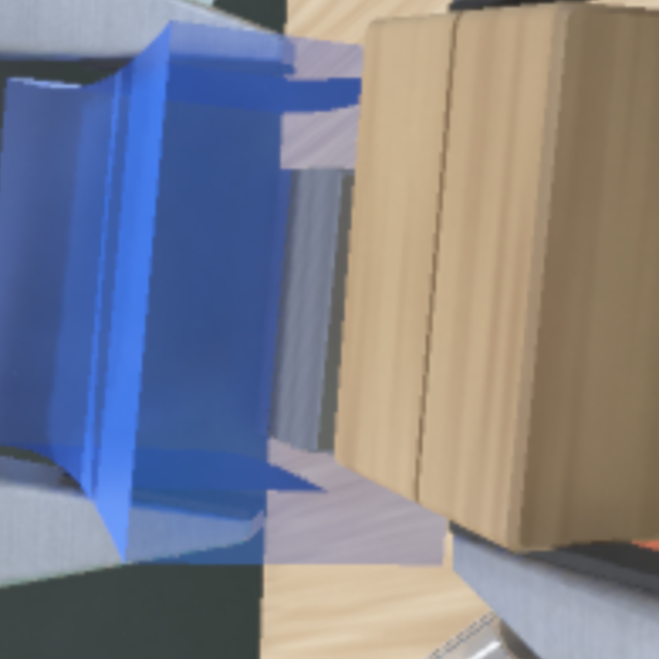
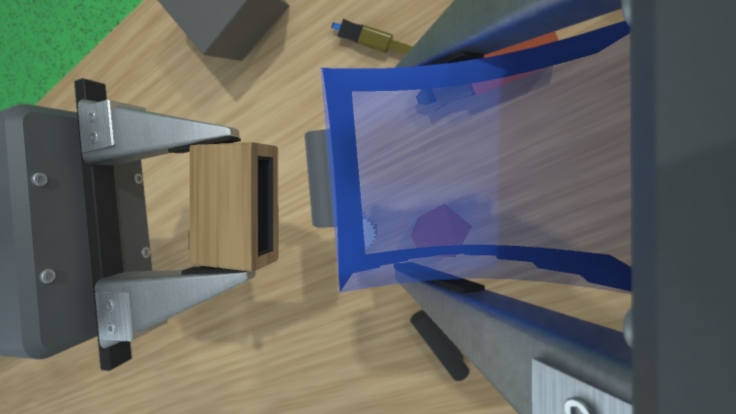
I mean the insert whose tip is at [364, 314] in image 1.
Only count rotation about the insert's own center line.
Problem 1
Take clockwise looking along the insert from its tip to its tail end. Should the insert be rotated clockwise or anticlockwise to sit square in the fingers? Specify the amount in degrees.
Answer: anticlockwise, 3°
